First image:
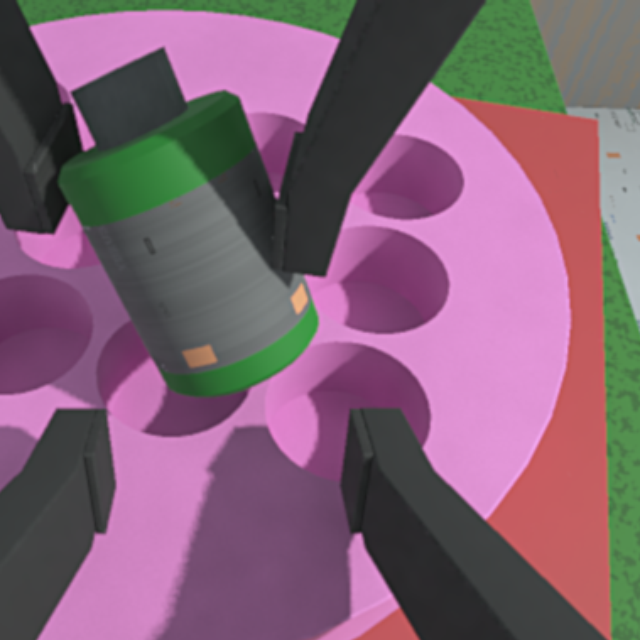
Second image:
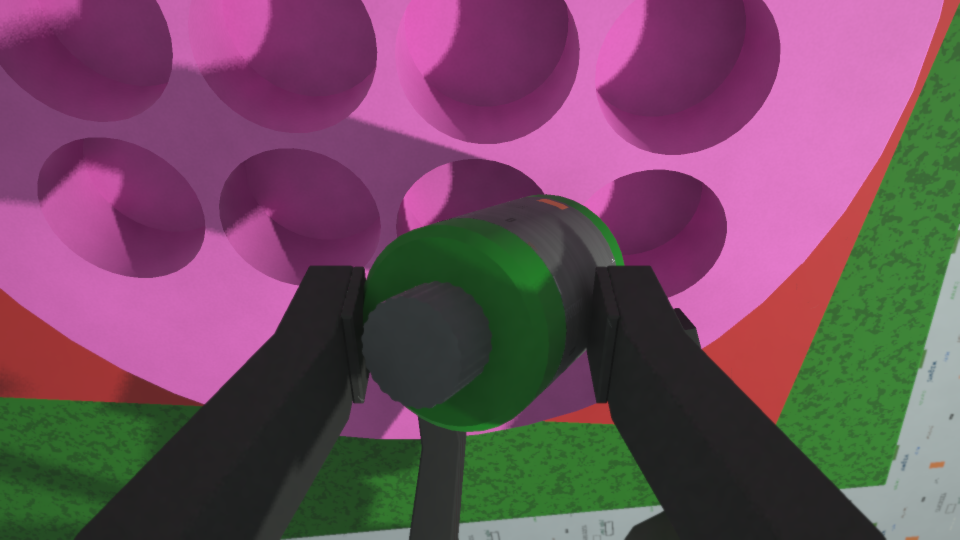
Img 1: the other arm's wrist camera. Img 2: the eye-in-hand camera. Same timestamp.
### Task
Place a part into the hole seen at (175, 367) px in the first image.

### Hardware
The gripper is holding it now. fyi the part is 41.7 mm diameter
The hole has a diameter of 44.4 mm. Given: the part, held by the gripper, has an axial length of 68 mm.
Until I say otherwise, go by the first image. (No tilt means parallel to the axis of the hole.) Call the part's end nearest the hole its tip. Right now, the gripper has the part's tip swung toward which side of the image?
Right
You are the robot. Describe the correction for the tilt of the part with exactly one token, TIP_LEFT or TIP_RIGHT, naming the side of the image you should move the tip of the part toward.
TIP_LEFT
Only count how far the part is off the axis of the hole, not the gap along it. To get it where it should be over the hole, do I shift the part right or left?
left
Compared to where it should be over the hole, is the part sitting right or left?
right
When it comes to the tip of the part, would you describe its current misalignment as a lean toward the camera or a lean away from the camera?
Toward
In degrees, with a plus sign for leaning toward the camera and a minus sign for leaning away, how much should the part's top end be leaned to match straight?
+28°
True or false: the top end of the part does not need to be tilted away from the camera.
True
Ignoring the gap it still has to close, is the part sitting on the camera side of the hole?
Yes
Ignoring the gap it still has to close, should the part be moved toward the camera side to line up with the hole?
No
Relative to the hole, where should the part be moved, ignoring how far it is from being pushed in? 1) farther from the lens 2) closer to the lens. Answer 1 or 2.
1
